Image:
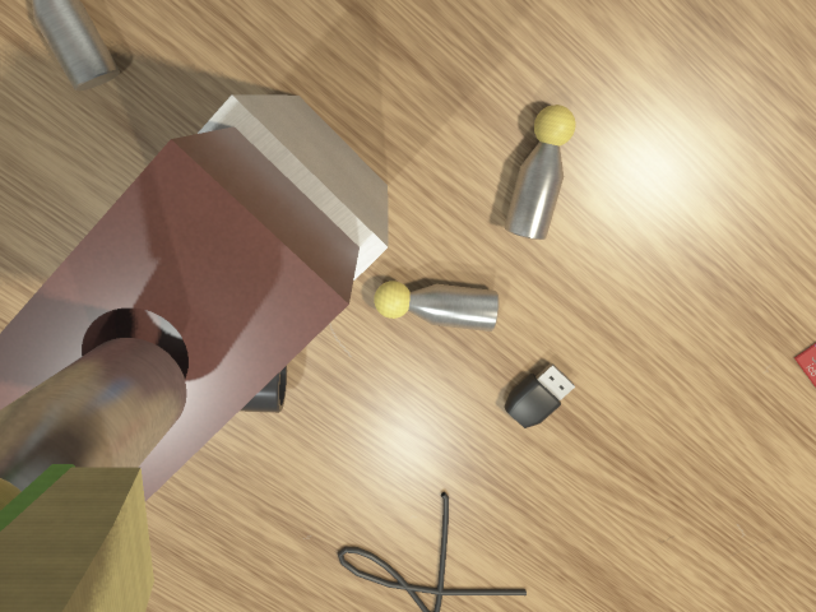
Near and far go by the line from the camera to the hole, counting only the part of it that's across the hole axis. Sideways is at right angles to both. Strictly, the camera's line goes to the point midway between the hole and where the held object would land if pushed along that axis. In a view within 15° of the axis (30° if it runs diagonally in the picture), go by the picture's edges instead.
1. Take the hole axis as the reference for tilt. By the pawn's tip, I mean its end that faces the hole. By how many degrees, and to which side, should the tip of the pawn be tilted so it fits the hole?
4° to the left
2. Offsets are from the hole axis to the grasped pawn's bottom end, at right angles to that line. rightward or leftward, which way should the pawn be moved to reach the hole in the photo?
leftward
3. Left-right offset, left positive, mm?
-3 mm
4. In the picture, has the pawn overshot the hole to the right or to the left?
It has overshot to the right.
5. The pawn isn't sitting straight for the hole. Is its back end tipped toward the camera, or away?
Toward
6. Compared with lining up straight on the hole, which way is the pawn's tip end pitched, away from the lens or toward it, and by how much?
Away from the lens, 2°
